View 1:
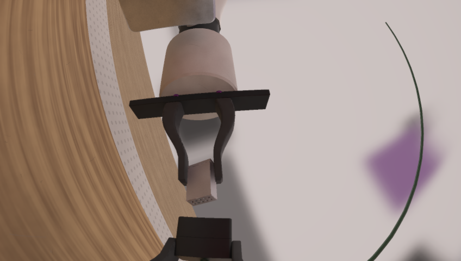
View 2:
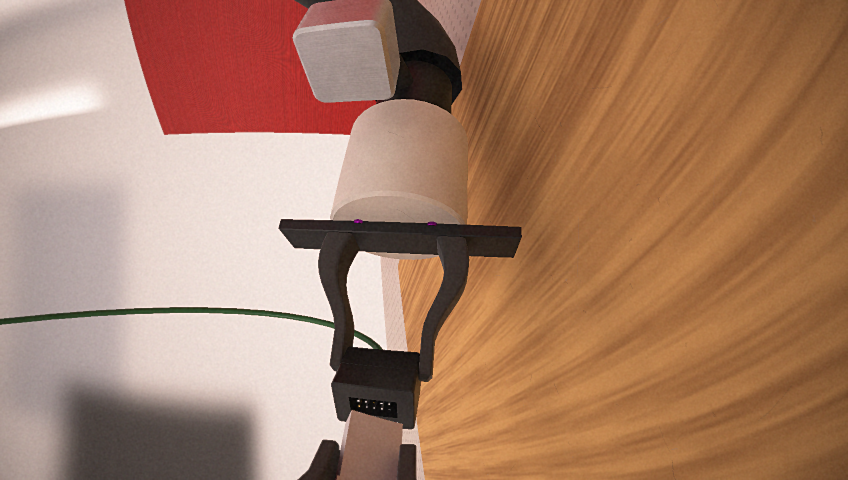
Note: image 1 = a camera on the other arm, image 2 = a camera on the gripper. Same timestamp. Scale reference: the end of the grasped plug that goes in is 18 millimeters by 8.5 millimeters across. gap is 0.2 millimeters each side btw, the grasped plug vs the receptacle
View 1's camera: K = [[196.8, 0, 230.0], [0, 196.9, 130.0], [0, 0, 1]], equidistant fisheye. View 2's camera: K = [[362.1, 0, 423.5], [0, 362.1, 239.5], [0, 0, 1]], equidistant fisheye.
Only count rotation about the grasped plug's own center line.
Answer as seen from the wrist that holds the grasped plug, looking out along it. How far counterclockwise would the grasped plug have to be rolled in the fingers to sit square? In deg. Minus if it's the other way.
22.4
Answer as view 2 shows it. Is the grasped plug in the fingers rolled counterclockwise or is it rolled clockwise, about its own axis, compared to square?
clockwise
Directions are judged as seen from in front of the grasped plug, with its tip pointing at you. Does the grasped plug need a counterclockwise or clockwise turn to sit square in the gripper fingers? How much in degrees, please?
22.4° clockwise
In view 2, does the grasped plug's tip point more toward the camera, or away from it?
away
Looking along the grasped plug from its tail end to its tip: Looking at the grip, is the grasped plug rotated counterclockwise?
no
